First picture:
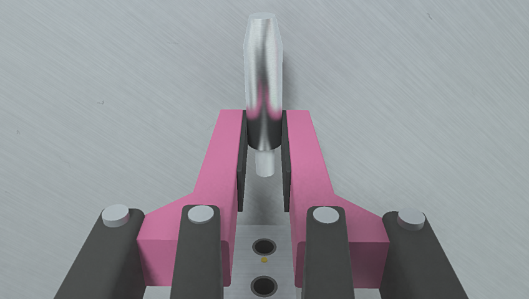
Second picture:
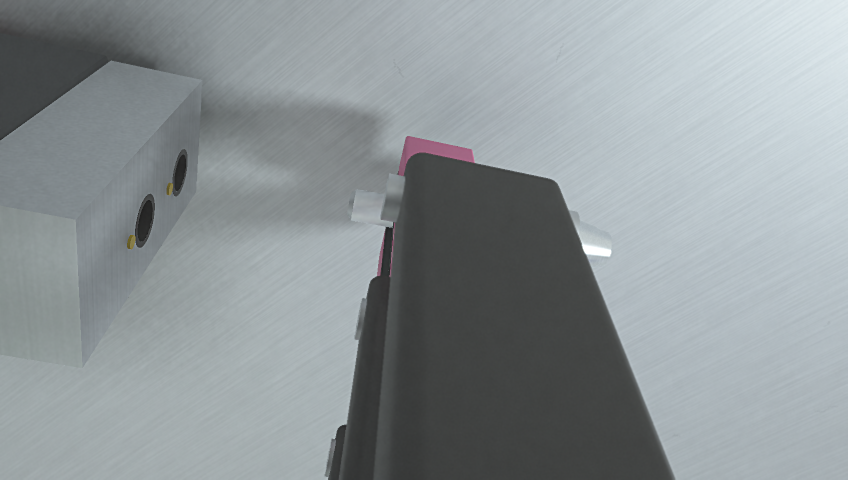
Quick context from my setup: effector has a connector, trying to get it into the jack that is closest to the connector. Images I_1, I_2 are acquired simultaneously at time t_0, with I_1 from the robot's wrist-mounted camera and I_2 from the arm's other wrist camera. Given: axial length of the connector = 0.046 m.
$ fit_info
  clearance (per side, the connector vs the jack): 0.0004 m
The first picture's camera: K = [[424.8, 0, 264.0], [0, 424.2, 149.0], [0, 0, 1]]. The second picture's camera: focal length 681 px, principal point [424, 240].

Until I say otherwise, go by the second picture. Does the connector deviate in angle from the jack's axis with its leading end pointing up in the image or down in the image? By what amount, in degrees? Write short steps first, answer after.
Leading end at [349, 203]
30 mm back along its center line: [518, 234]
If it were straight, that would be at [517, 237]
The difference has a component of 2.9 px up in the image
At about 5.69 px/mm, that's 2.9 / 5.69 = 0.5 mm
Its back end leans asin(0.5 / 30) = 1° that way, so its leading end points down in the image
Answer: 1° down
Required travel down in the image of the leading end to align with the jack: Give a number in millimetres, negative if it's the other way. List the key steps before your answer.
Leading end at [349, 203], jack at [179, 172]
Gap along the axis ≈ 28.4 mm
Pushed straight in, it lands at [181, 170]
Its miss has a component of 2.3 px up in the image
Scale that way ≈ 6.0 px/mm
Offset = 2.3 / 6.0 = 0.4 mm
Answer: 0.4
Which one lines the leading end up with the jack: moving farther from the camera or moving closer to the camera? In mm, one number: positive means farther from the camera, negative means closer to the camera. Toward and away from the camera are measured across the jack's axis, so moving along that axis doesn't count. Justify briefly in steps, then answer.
The second picture: leading end at [349, 203], jack at [179, 172]
The first picture: leading end at [265, 173], jack at [264, 246]
Let g be the gap along the axis, d the offset away from the second picture's camera, and s the offset downward in the second picture
s ≈ -0.4 mm
In the second picture it looks 27.7 mm out along the axis: 0.97 g + 0.24 d = 27.7
In the first picture it looks 0.0 mm across the axis (right is positive): 0.48 d + 0.88 s = 0.0
Solving: g = 28.4 mm, d = 0.7 mm
Answer: -0.7
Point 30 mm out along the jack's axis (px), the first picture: [265, 170]
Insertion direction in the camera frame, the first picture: [-0.01, 0.86, 0.51]
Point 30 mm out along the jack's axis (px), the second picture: [357, 207]
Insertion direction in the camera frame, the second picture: [-0.98, -0.19, -0.11]
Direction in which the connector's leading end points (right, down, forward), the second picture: [-0.98, -0.17, -0.08]
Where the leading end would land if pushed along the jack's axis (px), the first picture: [264, 245]
